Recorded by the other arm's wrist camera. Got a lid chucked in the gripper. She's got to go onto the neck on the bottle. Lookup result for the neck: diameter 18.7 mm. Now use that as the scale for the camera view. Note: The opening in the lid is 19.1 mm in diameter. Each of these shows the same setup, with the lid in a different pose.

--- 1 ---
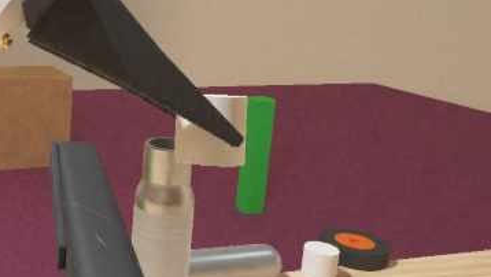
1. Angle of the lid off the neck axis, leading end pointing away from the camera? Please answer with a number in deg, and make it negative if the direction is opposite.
-10
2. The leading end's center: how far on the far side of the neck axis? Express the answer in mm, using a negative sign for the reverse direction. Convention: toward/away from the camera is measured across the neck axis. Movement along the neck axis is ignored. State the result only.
-25.3
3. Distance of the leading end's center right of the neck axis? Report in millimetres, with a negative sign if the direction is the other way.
+14.7
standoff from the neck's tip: 2.2 mm

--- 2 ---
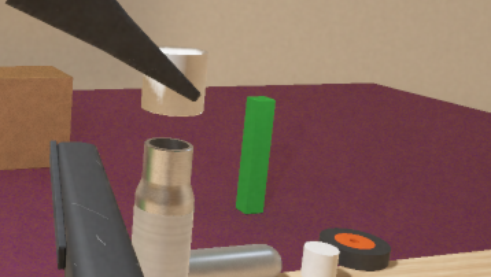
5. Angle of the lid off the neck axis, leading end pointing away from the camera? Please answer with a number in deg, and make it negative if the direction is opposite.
0
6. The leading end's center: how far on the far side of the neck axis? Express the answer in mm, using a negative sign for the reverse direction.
0.0
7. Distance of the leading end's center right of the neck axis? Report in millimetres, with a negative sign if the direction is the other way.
0.0
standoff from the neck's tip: 14.0 mm

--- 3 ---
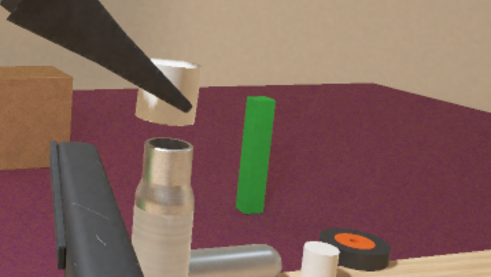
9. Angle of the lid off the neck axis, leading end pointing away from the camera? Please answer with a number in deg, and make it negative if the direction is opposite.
-2
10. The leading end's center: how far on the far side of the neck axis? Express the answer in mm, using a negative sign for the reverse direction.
+10.7
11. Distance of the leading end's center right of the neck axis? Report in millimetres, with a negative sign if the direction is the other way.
-2.5
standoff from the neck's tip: 7.4 mm
